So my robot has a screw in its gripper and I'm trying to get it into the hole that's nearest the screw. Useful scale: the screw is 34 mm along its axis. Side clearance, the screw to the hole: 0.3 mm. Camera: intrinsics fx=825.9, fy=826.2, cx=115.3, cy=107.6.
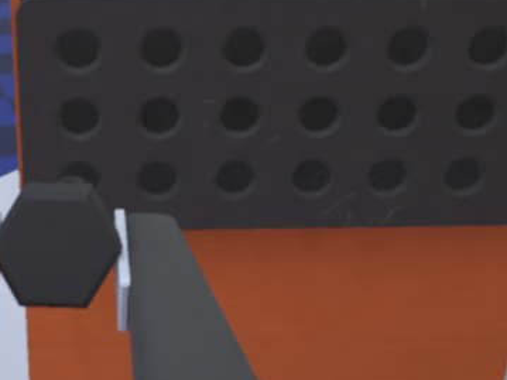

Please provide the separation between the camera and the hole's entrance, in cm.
21.4 cm
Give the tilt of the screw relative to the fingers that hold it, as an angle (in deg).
21
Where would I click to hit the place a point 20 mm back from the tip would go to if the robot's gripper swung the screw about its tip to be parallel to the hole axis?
[71, 273]
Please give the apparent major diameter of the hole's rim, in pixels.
41
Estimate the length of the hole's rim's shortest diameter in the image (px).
38
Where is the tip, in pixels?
[73, 203]
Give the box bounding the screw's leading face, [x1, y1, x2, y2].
[45, 176, 101, 231]
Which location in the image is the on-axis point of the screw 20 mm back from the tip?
[62, 228]
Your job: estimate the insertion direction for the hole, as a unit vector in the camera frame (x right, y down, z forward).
[-0.04, -0.41, 0.91]
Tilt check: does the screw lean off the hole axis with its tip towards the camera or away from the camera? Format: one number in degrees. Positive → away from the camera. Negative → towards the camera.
20
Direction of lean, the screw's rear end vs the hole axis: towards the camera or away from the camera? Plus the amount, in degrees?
20 degrees towards
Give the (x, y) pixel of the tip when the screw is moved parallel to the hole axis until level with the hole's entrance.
[76, 46]
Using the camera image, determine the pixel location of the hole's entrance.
[78, 51]
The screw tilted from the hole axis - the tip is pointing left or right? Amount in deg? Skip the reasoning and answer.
4 degrees right
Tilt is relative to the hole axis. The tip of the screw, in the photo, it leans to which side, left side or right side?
right
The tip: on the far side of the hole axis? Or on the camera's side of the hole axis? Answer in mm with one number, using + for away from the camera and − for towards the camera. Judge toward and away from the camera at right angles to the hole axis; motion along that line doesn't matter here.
-1.3
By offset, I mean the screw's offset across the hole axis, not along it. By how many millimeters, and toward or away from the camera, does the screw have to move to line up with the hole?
1.3 mm away from the camera.
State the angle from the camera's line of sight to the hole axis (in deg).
21
